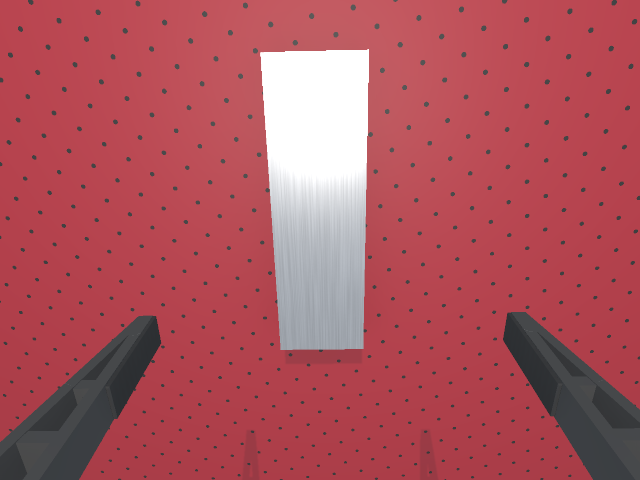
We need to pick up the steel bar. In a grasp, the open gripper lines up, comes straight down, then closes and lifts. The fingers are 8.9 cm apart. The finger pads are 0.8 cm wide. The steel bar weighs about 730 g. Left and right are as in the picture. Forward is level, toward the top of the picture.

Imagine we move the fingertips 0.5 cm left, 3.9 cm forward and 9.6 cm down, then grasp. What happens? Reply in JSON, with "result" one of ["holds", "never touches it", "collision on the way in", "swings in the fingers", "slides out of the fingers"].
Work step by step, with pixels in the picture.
Open fingertips: (213, 124) and (422, 120)
Their height above the table: 0.9 cm
Way in: clear.
The fingers overlap it by 0.7 cm from their tips.
Width at the pads: 4.1 cm
Once gripped, the pads press on it head-on.
Weight: about 730 g
Center of mass: (319, 214), 4.2 cm horizontally from the middle of where it's gripped
That's more twist than the pads can resist.
Answer: {"result": "swings in the fingers"}
